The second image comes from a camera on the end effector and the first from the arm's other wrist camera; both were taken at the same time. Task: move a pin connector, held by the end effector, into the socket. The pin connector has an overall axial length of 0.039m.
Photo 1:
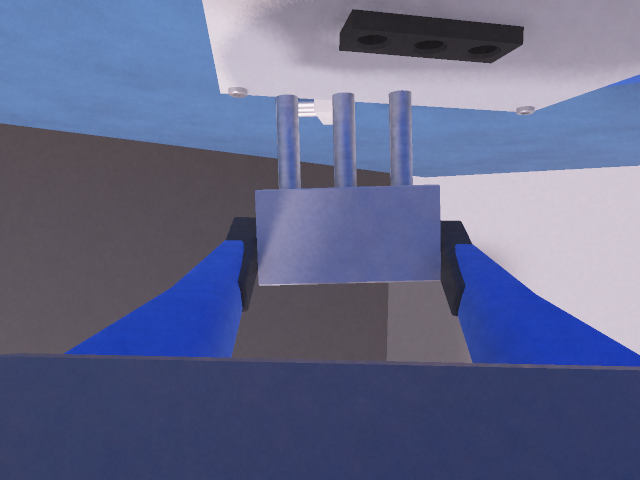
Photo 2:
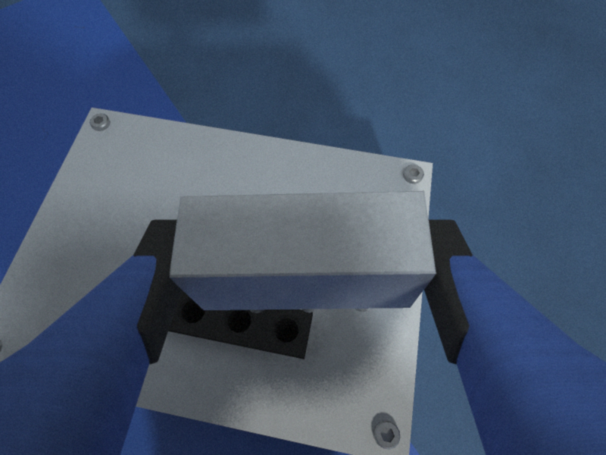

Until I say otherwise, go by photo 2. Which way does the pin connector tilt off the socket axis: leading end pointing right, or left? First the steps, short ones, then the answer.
Leading end at [309, 302]
30 mm back along its center line: [303, 254]
If it were straight, that would be at [311, 255]
The difference has a component of 8.3 px left
At about 6.1 px/mm, that's 8.3 / 6.1 = 1.4 mm
Its rear end leans asin(1.4 / 30) = 3° that way, so its leading end points right
Answer: right

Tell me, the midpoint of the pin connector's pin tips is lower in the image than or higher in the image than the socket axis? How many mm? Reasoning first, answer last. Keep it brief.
Leading end at [309, 302], socket at [239, 320]
Gap along the axis ≈ 9.2 mm
Pushed straight in, it lands at [308, 311]
Its miss has a component of 8.3 px up in the image
Scale that way ≈ 4.03 px/mm
Offset = 8.3 / 4.03 = 2.1 mm
Answer: higher, 2.1 mm

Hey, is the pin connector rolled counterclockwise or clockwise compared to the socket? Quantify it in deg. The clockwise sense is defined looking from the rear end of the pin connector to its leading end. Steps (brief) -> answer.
Across its leading end, its midline runs from [247, 303] to [371, 301]
Matched to the socket, that would run from [249, 291] to [371, 313]
So it's rolled about 11° counterclockwise
Answer: counterclockwise, 11°
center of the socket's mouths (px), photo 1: [428, 47]
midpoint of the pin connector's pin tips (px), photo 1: [343, 95]
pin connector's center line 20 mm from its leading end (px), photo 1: [345, 190]
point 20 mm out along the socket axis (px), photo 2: [225, 298]
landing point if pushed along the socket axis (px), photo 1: [344, 50]

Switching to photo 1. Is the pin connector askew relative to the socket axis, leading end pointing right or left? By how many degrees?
left, 3°
